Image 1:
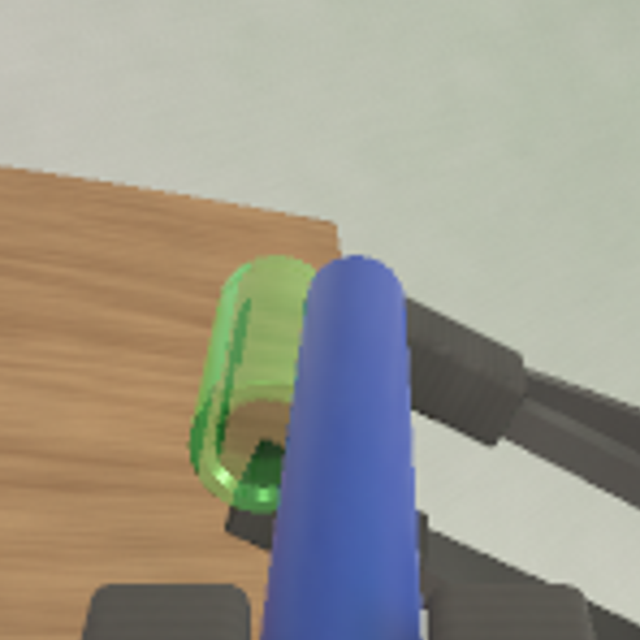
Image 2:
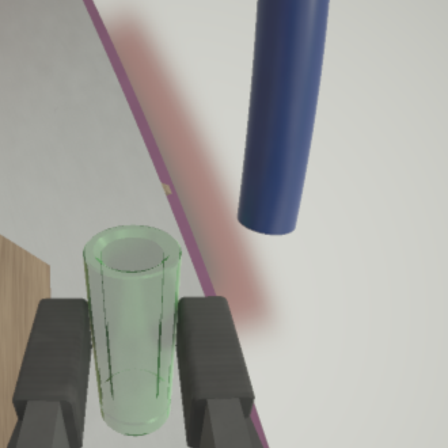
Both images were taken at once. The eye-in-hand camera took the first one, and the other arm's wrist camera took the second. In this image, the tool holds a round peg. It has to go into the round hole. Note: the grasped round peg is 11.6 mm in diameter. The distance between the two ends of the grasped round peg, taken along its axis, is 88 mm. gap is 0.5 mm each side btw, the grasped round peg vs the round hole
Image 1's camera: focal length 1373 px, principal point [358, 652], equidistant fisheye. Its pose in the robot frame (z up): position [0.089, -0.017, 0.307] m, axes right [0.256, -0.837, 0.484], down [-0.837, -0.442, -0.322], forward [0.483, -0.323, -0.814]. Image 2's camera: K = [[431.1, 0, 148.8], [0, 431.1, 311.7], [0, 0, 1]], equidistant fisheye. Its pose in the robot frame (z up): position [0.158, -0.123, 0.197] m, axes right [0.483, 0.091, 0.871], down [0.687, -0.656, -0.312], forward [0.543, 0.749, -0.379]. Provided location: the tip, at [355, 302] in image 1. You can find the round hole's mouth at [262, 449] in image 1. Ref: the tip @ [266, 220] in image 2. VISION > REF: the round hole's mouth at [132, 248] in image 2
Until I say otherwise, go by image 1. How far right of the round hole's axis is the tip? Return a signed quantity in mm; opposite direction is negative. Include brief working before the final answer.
Tip at [355, 302], round hole at [262, 449]
Gap along the axis ≈ 6.9 mm
Pushed straight in, it lands at [354, 282]
Its miss has a component of 84.7 px right
Scale that way ≈ 7.94 px/mm
Offset = 84.7 / 7.94 = 10.7 mm
=> 10.7
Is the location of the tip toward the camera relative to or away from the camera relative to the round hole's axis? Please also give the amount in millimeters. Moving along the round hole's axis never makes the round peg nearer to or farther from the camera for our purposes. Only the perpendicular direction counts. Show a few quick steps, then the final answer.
Image 1: tip at [355, 302], round hole at [262, 449]
Image 2: tip at [266, 220], round hole at [132, 248]
Let g be the gap along the axis, d the offset away from image 1's camera, and s the offset to the right in image 1
s ≈ 10.7 mm
In image 1 it looks -18.5 mm out along the axis: 0.44 g + 0.89 d - 0.06 s = -18.5
In image 2 it looks 5.3 mm out along the axis: 0.84 g - 0.21 d - 0.5 s = 5.3
Solving: g = 6.8 mm, d = -23.4 mm
=> toward, 23.4 mm
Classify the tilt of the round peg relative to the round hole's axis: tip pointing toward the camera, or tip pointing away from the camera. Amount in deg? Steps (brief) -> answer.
If it were straight, the round peg would be seen about 20° from end-on
It's seen about 19° from end-on
Its back end leans 20 - 19 = 1° toward the camera, so its tip points away from the camera
=> away, 1°
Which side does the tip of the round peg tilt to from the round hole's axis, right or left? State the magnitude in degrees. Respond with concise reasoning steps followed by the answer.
Tip at [355, 302]
50 mm back along its center line: [347, 496]
If it were straight, that would be at [364, 502]
The difference has a component of 17.1 px left
At about 11.68 px/mm, that's 17.1 / 11.68 = 1.5 mm
Its back end leans asin(1.5 / 50) = 2° that way, so its tip points right
=> right, 2°
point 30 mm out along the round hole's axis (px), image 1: [251, 568]
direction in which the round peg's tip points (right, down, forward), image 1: [0.01, -0.56, 0.83]
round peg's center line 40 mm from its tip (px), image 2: [292, 6]
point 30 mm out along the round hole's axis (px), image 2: [130, 95]
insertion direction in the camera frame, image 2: [-0.01, 0.75, 0.66]
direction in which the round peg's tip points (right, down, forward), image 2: [-0.01, 0.77, 0.64]
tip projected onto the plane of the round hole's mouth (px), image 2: [261, 250]
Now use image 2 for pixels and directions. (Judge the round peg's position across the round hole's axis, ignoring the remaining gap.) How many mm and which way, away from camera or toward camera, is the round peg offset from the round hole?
3.7 mm away from the camera.
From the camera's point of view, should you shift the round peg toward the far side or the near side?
The near side
